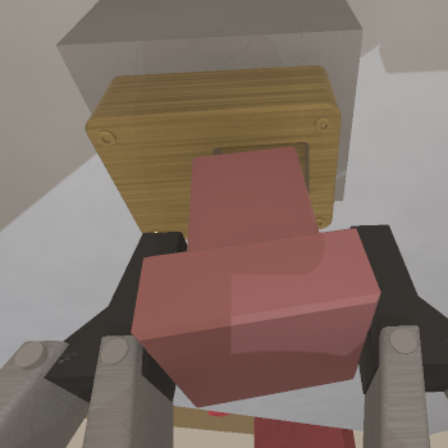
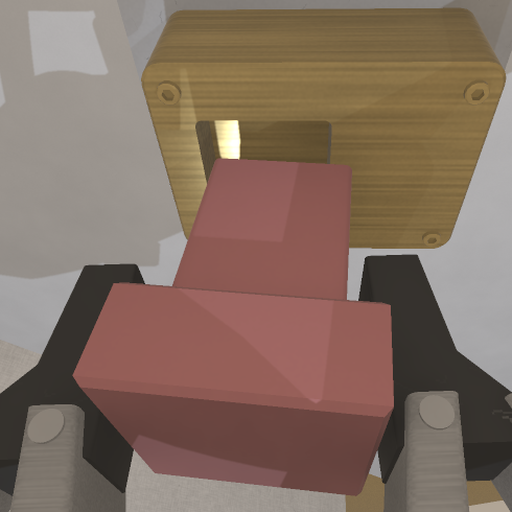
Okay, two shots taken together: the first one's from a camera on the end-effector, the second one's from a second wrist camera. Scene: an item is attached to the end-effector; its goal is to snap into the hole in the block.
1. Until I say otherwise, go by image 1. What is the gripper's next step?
Tilt the item's back end 4.6° to the left, pivoting on its tip. Move the item 4.6 mm to the right and 3.4 mm away from the viewer. Then slide it straight in.
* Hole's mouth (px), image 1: [265, 181]
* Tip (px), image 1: [250, 191]
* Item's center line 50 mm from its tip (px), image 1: [269, 350]
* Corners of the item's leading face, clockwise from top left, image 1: [191, 157], [295, 145], [297, 217], [212, 228]
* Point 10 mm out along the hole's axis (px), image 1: [265, 203]
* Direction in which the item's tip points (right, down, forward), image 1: [-0.17, -0.73, 0.66]
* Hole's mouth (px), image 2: [266, 175]
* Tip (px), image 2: [284, 212]
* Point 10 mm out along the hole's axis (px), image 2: [264, 204]
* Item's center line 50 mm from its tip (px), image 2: [246, 432]
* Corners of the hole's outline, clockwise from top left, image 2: [193, 120], [332, 120], [326, 220], [214, 219]
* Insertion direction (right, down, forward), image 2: [0.03, -0.76, 0.65]
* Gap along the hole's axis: 8.2 mm
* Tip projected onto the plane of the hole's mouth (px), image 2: [285, 188]
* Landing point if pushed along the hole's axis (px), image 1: [250, 173]

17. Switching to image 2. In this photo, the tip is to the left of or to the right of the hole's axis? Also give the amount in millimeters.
Right, 4.7 mm

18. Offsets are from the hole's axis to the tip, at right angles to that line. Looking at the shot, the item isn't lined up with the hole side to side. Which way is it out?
Right
